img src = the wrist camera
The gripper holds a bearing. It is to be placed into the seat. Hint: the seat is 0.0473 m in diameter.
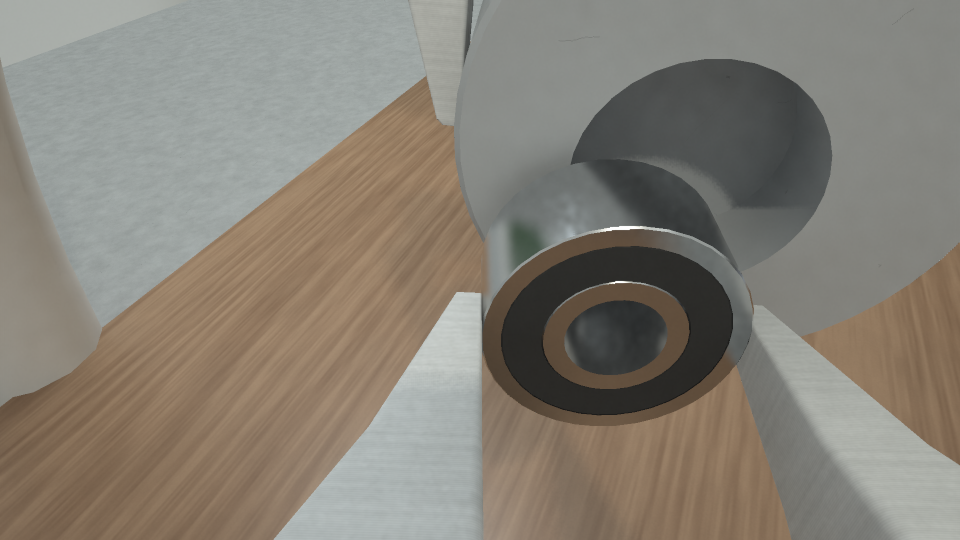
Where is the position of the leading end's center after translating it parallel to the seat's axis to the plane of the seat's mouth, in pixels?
(597, 253)
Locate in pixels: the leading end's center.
(598, 264)
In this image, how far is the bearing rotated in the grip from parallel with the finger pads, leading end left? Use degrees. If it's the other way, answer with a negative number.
0.0
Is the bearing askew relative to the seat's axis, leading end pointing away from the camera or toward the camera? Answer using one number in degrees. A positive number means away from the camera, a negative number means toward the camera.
-1.6
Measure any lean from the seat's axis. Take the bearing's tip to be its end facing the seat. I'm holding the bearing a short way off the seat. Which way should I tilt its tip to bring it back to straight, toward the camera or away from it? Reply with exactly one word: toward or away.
away
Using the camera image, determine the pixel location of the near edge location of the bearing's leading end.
(573, 164)
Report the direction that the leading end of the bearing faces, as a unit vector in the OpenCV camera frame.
[0.00, -0.61, 0.80]
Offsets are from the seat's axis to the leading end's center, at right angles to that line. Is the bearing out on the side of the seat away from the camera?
Yes
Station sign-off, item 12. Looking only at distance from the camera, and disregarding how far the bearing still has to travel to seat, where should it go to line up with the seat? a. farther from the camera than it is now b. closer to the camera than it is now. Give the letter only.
b
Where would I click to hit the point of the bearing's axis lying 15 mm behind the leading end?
(610, 314)
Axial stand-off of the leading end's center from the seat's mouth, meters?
0.0036 m
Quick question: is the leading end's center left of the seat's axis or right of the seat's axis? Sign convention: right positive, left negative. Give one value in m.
-0.0206
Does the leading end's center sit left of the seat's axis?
Yes
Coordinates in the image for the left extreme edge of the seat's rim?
(570, 209)
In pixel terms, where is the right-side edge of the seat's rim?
(831, 154)
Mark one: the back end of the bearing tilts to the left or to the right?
right
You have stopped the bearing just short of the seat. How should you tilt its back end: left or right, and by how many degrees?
Left, 4.4°
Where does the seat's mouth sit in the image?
(695, 183)
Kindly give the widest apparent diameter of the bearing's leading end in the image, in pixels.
239
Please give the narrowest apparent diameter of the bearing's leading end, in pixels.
186
